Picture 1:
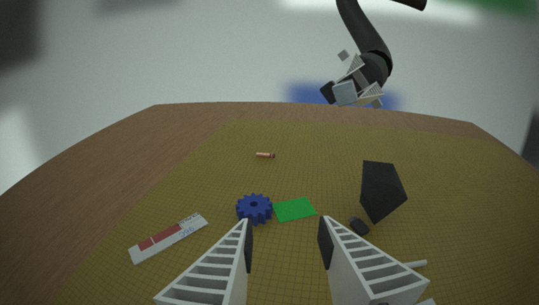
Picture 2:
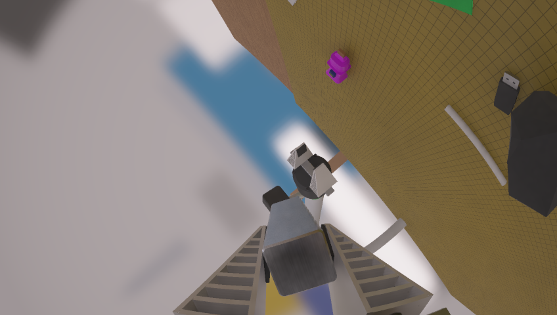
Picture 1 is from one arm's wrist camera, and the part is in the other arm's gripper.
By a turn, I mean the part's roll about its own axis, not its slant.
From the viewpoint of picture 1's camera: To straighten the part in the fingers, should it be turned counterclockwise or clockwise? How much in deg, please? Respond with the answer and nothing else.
counterclockwise, 17°
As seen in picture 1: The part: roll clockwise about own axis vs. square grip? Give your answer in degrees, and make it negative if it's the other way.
17
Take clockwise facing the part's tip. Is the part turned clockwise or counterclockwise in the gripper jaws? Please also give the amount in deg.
clockwise, 17°
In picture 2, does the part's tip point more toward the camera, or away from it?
away
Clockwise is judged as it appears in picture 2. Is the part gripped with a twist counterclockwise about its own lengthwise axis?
yes
